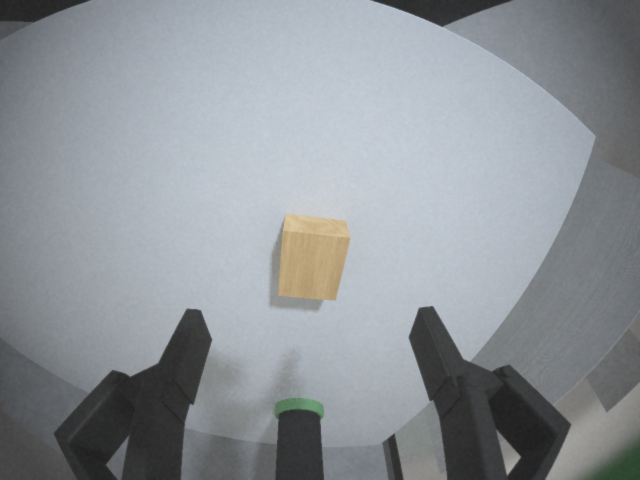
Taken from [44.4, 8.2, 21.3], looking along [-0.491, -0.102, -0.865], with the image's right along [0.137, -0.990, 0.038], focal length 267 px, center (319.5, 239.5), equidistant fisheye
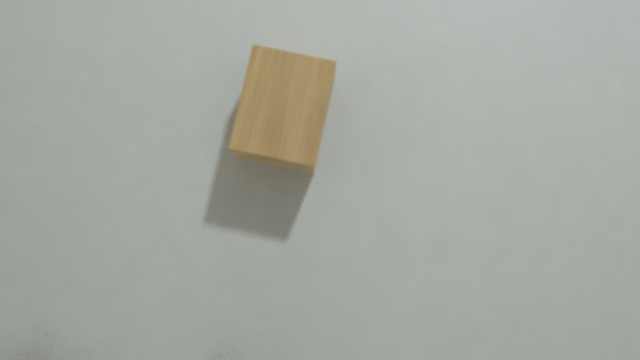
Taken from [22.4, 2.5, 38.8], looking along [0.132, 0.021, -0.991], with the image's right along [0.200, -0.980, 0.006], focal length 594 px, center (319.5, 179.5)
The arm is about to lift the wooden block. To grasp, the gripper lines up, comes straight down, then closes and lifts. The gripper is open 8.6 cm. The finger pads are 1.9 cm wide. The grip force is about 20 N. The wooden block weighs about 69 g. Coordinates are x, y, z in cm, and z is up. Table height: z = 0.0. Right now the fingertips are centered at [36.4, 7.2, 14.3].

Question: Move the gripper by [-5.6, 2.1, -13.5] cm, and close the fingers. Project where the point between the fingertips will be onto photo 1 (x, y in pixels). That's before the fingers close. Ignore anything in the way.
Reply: [279, 255]

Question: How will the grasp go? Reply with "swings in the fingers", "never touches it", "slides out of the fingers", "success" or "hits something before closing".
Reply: hits something before closing
